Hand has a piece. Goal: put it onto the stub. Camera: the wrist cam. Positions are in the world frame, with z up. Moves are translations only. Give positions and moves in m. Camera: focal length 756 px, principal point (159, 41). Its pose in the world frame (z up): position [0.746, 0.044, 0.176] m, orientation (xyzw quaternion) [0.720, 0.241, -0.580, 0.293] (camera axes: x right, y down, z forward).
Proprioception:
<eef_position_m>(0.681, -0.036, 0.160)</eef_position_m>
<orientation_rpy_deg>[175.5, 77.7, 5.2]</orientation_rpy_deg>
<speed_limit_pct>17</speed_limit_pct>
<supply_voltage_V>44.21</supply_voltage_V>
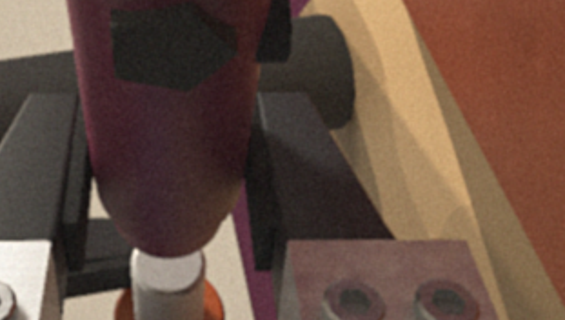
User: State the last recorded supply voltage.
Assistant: 44.21 V
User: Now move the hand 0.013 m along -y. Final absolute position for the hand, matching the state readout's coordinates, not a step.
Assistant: (0.681, -0.049, 0.160)
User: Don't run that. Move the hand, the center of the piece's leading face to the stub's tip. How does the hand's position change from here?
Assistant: (0.000, -0.015, 0.000)
